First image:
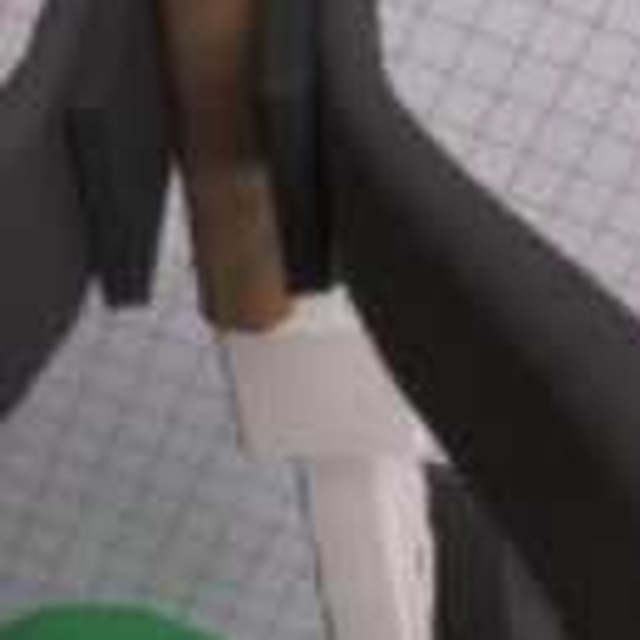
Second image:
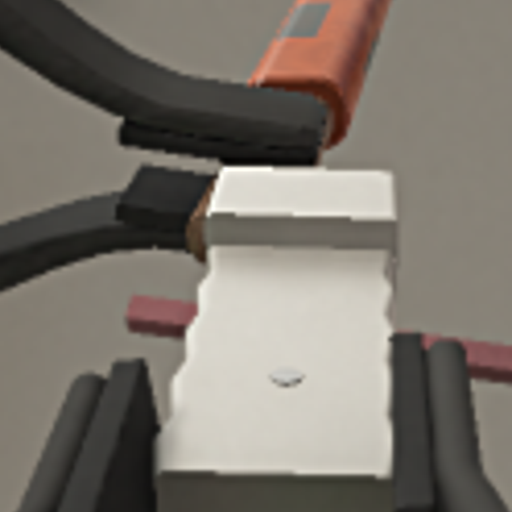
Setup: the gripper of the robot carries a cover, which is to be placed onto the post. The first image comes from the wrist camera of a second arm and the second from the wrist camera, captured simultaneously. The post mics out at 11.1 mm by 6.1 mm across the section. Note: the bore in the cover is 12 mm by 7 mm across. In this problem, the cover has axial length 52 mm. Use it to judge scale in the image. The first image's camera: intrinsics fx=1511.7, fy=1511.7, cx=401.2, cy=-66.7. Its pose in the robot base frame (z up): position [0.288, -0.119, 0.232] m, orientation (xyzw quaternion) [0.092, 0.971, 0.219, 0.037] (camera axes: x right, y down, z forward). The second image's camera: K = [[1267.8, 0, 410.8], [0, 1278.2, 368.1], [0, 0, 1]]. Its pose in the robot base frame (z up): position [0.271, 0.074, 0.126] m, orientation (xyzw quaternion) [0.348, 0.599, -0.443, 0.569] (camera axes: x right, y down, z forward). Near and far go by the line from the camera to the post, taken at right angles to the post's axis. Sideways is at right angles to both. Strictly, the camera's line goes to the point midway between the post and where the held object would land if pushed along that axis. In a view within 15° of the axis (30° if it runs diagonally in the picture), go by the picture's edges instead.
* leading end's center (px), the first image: (324, 227)
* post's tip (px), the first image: (262, 291)
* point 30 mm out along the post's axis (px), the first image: (302, 598)
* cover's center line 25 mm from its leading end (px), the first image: (361, 454)
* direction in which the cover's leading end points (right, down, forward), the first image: [-0.09, -0.84, -0.54]
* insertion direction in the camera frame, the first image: [-0.06, -0.89, -0.46]
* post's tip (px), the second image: (234, 245)
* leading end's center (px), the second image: (307, 228)
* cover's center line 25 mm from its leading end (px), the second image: (295, 335)
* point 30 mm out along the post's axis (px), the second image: (170, 385)
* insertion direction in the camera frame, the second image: [0.07, -0.49, 0.87]
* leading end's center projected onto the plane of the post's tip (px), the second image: (309, 224)
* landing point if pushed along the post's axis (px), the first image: (322, 215)
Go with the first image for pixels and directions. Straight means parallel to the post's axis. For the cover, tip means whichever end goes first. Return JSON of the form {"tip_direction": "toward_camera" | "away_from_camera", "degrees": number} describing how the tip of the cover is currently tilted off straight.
{"tip_direction": "toward_camera", "degrees": 5}
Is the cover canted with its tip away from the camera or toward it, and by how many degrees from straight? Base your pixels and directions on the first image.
Tip toward the camera, 5°
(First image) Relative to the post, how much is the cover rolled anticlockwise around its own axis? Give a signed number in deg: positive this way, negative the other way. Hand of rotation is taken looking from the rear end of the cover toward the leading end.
-5
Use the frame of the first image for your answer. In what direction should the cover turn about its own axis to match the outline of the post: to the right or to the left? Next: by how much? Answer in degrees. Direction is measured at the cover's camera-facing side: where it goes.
5° left
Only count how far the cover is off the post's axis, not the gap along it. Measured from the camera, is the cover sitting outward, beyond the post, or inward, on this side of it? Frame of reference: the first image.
Outward
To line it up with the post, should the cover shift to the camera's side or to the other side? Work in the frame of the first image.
the camera's side
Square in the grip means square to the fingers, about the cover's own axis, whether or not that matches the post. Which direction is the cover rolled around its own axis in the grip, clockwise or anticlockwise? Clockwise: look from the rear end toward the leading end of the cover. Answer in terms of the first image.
clockwise
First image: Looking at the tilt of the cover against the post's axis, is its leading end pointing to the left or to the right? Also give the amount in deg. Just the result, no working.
3° left
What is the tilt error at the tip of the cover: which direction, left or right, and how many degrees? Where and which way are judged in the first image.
Left, 3°
